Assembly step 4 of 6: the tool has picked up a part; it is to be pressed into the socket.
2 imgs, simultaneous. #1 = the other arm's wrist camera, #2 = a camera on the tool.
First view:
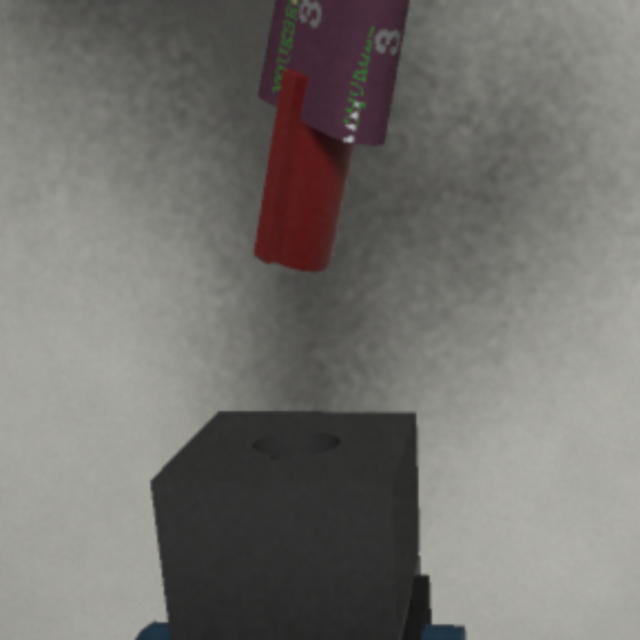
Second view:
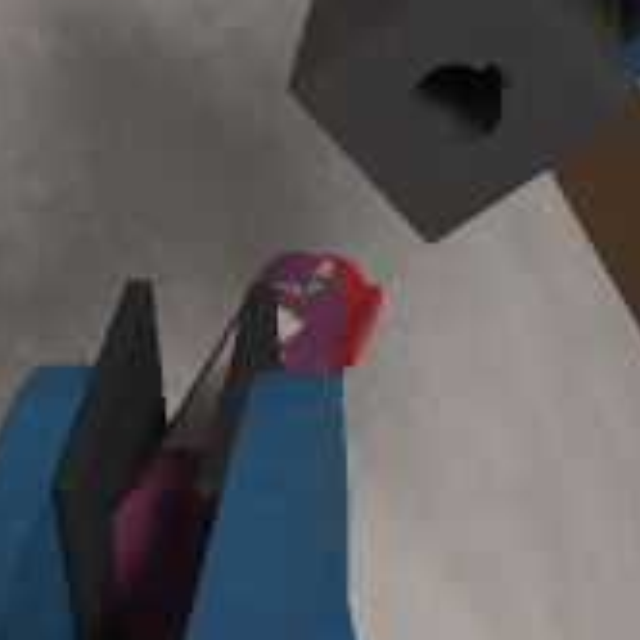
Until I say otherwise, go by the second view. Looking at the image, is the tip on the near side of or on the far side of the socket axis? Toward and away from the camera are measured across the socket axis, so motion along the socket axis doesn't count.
Far side
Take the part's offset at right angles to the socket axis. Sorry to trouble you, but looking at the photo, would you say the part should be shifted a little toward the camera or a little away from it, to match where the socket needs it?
toward
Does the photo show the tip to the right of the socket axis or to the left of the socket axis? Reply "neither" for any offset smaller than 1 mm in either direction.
Left
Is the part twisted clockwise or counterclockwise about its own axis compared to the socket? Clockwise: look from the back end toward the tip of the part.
Clockwise
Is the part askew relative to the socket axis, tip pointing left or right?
Right
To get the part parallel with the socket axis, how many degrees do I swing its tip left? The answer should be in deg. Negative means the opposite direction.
5.1
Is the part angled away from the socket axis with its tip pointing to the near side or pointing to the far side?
Far side
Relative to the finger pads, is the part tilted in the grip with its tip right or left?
Right
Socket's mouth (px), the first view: [296, 443]
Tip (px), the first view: [295, 257]
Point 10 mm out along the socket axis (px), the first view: [287, 306]
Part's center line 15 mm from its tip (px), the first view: [331, 60]
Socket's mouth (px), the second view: [457, 105]
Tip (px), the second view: [327, 293]
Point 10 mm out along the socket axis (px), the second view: [449, 175]
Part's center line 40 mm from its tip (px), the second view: [195, 517]
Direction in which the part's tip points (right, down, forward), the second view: [0.05, -0.26, 0.96]
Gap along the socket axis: 11.8 mm
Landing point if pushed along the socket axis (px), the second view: [344, 204]
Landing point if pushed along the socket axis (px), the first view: [305, 403]
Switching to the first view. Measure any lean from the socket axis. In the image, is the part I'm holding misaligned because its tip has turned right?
No
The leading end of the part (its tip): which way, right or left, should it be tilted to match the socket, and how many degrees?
Right, 13.5°
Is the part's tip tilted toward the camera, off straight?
No.
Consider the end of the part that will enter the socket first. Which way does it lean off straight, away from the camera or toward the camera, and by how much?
Away from the camera, 12.5°
